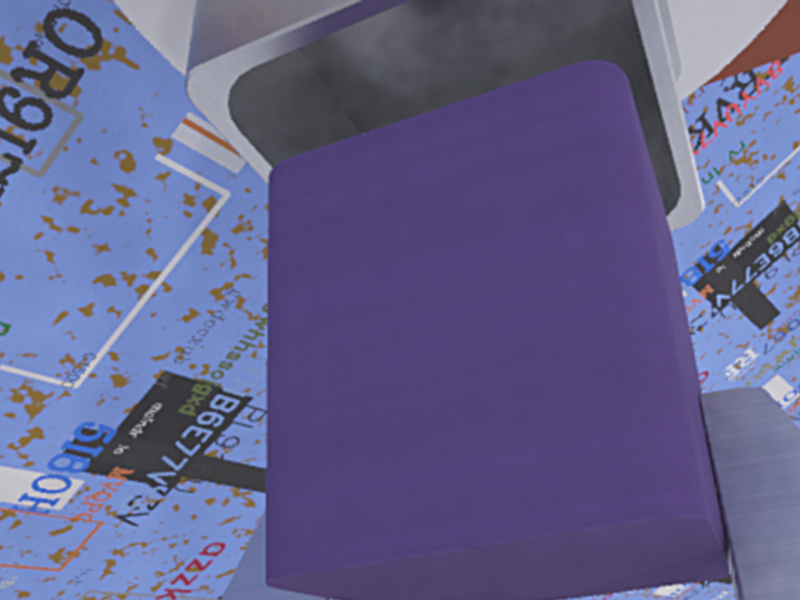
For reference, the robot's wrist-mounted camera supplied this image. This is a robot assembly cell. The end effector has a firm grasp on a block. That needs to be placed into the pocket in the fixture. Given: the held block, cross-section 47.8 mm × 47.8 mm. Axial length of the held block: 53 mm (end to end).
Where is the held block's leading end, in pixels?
[489, 215]
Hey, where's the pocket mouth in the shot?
[474, 160]
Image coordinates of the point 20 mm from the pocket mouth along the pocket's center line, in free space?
[484, 271]
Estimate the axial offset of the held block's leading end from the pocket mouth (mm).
7.0 mm
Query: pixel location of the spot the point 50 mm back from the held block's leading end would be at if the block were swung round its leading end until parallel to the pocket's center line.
[522, 544]
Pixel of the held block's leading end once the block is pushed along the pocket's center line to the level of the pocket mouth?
[486, 179]
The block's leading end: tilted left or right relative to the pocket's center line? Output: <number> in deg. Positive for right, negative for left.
0
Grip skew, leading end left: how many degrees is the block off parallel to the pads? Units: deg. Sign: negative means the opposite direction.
0
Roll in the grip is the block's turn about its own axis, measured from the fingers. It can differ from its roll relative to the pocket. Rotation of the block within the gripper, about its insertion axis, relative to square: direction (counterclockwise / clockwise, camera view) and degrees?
counterclockwise, 5°
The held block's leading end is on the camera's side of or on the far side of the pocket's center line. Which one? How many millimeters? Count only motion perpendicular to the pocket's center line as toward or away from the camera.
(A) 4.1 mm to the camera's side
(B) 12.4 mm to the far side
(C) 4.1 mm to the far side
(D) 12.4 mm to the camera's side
C
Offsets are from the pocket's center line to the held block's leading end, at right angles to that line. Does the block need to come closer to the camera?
Yes.
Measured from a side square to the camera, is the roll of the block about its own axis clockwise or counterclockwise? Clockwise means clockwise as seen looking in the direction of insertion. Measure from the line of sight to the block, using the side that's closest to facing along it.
counterclockwise
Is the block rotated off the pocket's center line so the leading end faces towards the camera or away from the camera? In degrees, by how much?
towards, 7°
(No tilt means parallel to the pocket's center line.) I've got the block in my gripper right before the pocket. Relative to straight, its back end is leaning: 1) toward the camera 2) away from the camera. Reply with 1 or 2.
2
